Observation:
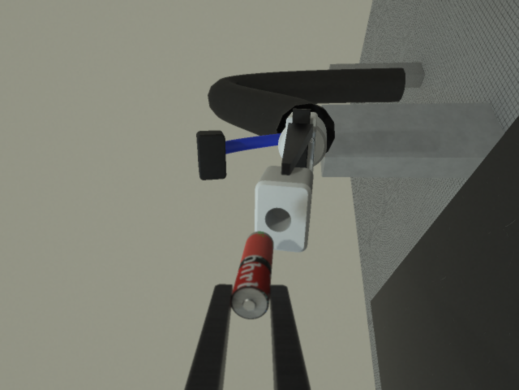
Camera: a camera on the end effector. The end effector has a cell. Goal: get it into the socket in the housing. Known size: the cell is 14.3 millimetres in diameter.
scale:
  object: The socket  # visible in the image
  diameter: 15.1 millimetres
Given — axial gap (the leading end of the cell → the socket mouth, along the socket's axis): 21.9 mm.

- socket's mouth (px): (278, 220)
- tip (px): (259, 243)
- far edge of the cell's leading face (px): (256, 255)
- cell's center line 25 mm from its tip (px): (255, 268)
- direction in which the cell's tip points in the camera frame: [0.08, -0.29, 0.95]
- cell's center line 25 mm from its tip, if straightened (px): (249, 271)
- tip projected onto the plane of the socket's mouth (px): (266, 225)
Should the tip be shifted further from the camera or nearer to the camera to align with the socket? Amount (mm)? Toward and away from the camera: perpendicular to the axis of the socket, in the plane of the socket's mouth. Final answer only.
5.4 mm nearer
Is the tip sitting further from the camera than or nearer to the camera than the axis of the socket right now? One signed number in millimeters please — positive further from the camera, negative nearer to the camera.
5.4
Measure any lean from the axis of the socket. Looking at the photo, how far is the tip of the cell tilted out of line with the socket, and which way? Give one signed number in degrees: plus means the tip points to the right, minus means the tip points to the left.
-5°
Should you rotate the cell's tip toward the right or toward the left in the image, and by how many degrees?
Toward the right, 5°
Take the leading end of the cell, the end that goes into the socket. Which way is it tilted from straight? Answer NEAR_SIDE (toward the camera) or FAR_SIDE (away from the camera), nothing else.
FAR_SIDE
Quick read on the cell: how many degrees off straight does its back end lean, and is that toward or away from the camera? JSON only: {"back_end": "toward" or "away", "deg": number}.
{"back_end": "toward", "deg": 5}
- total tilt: 7°
